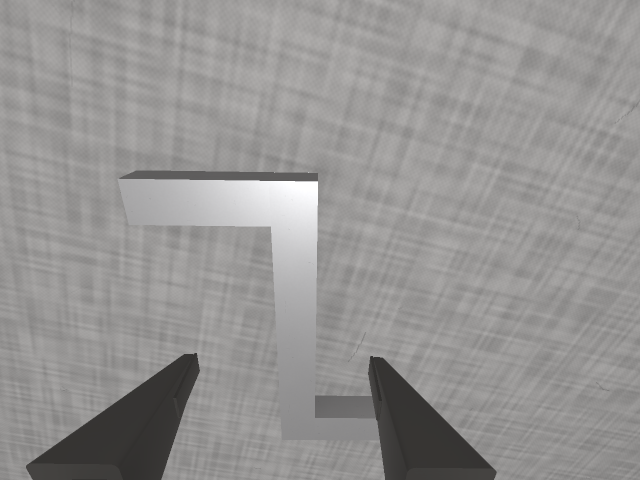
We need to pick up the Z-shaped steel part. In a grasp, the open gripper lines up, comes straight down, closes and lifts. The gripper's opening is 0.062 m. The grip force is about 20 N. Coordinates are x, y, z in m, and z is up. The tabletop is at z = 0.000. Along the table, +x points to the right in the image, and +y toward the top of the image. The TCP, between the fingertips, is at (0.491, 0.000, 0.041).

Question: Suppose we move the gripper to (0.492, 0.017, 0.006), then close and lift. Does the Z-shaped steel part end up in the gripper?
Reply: Yes
